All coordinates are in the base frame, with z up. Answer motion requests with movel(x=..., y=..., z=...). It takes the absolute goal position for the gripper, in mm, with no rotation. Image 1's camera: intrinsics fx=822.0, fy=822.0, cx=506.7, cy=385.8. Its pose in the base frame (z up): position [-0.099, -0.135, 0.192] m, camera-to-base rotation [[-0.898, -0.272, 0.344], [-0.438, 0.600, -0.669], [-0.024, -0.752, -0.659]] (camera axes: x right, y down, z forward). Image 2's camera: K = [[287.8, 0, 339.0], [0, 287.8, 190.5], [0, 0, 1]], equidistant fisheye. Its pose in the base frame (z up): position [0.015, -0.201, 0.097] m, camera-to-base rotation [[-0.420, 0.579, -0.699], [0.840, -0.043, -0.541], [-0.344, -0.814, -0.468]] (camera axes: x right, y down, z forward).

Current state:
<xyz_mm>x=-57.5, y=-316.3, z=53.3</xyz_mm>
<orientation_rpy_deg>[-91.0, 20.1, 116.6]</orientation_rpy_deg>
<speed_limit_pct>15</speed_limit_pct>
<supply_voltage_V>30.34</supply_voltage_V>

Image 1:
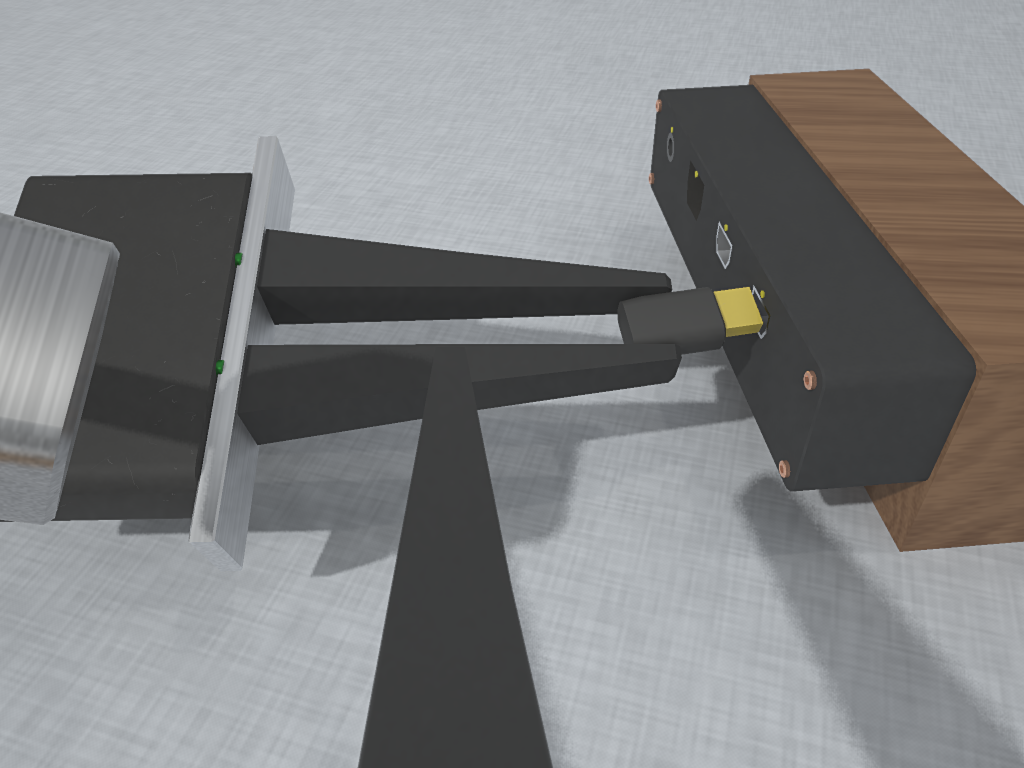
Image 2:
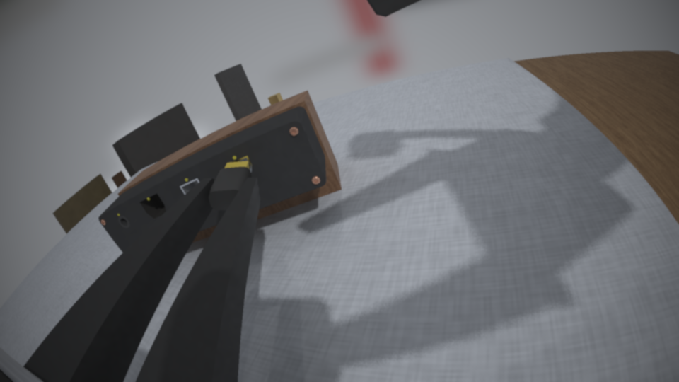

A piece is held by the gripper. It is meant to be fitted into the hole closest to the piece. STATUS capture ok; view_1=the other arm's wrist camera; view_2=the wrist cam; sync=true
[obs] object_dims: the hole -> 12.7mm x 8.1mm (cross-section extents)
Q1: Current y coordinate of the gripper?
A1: -316.3
